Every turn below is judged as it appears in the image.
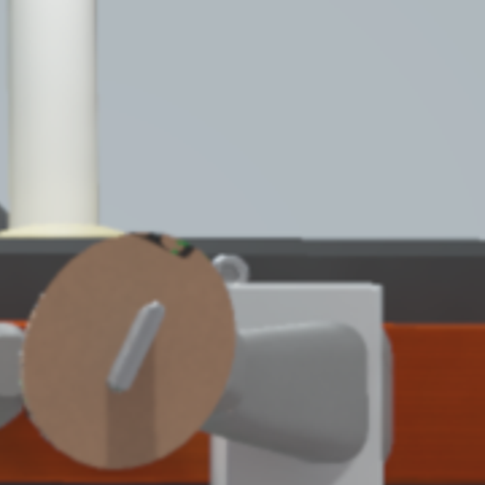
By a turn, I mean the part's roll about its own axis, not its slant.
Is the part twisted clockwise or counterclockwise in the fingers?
clockwise

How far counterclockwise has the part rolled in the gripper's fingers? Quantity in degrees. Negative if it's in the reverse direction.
-25
